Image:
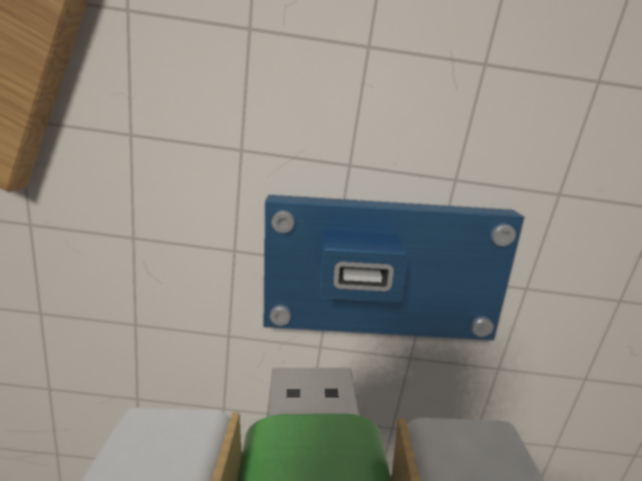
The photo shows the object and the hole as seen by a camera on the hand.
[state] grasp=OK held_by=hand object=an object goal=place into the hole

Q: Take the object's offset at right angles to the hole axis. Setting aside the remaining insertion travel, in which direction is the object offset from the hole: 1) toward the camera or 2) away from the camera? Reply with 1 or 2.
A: 1
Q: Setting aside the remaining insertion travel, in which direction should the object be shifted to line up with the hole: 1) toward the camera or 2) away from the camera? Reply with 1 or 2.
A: 2
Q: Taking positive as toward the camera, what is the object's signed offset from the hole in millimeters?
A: +3.9 mm
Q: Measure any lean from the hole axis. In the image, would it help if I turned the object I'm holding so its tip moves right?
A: Yes
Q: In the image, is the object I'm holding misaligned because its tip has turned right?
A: No
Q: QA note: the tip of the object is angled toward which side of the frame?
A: Left
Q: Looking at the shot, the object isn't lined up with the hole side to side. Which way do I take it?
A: Right
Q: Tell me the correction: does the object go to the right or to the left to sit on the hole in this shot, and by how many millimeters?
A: To the right, 11.7 millimeters
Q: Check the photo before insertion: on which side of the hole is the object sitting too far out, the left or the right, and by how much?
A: The left, 11.7 mm
